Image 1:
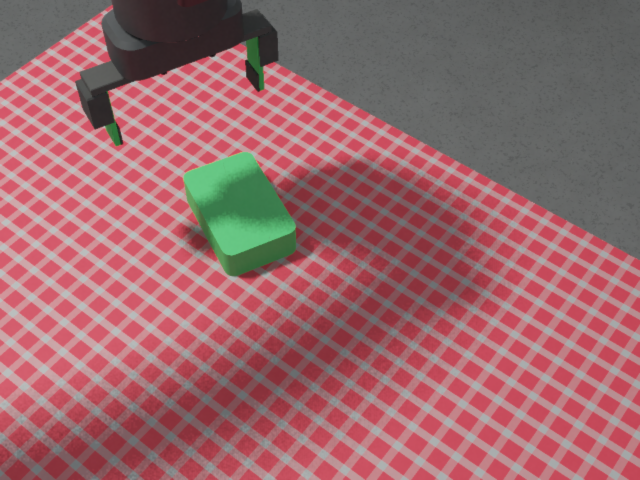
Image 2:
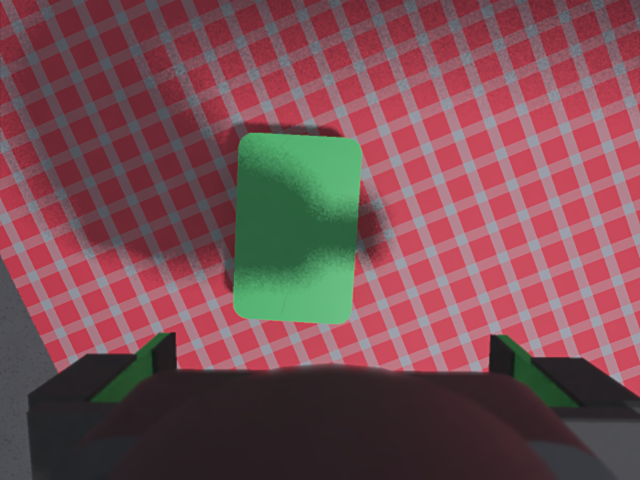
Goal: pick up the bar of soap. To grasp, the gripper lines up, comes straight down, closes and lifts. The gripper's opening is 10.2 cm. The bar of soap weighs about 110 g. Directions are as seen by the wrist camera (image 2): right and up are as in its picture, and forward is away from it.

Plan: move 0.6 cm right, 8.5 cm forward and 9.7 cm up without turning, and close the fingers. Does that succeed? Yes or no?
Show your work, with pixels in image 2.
Open fingertips: [239, 128] and [438, 127]
Their height above the table: 0.3 cm
Way in: clear.
The fingers overlap it by 2.4 cm from their tips.
They only catch its edge, so the first finger pushes it aside.
Answer: No
